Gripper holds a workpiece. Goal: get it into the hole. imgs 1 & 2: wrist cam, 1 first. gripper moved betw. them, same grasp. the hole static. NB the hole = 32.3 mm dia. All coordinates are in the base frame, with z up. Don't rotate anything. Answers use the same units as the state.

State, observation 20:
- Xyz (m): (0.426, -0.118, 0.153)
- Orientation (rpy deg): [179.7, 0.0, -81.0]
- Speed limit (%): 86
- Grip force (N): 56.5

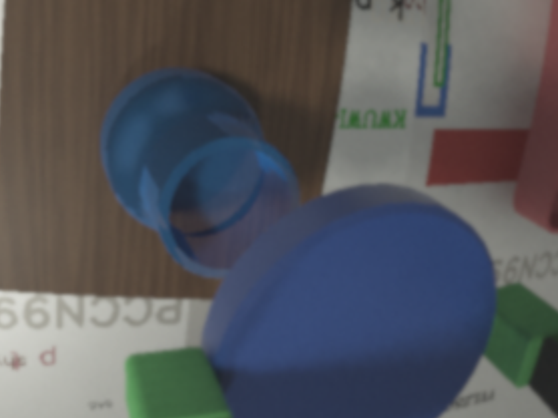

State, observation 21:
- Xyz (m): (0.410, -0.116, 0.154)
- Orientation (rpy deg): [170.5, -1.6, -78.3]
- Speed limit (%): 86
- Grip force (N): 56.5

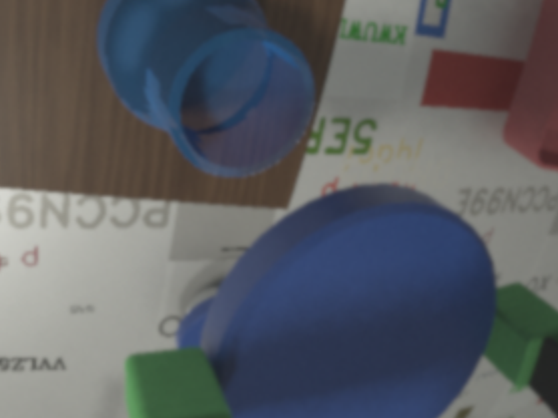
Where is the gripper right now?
(0.410, -0.116, 0.154)
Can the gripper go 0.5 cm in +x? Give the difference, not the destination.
(0.005, 0.000, 0.000)
